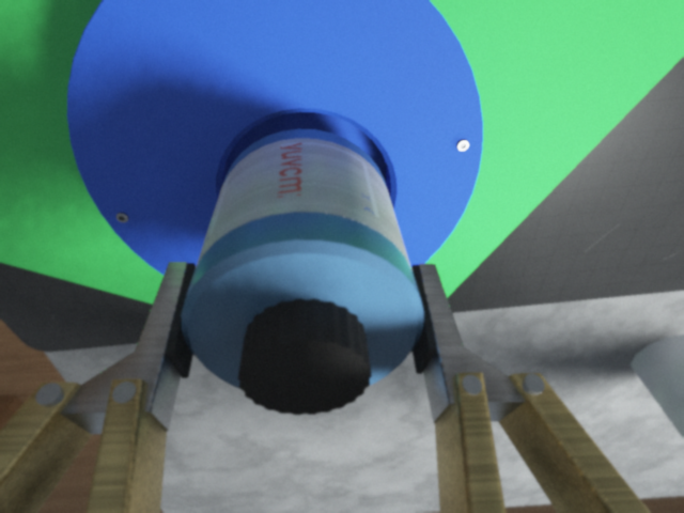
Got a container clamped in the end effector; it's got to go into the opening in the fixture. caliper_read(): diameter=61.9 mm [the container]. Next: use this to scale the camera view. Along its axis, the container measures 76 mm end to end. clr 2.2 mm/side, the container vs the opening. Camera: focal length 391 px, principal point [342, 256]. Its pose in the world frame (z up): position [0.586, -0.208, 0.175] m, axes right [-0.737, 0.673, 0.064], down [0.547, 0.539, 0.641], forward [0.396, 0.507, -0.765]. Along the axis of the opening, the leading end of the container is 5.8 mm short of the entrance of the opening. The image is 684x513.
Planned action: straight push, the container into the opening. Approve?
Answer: Yes. It's lined up and straight, so push it straight in.
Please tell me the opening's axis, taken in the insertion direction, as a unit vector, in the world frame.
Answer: [0.00, 0.00, -1.00]
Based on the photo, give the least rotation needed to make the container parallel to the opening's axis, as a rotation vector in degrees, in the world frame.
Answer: [0, 0, 0]
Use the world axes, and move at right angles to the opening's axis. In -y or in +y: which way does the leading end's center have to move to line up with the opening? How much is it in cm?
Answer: +y, 0.1 cm
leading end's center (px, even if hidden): [306, 206]
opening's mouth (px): [308, 198]
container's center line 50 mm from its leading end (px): [306, 301]
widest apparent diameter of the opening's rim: 170 px
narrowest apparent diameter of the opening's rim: 147 px
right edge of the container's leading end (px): [381, 207]
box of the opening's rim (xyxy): [221, 114, 391, 262]
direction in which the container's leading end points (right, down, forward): [-0.07, -0.64, 0.76]
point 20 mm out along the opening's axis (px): [308, 228]
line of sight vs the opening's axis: 31.4°
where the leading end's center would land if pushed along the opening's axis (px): [306, 198]
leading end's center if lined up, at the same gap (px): [308, 206]
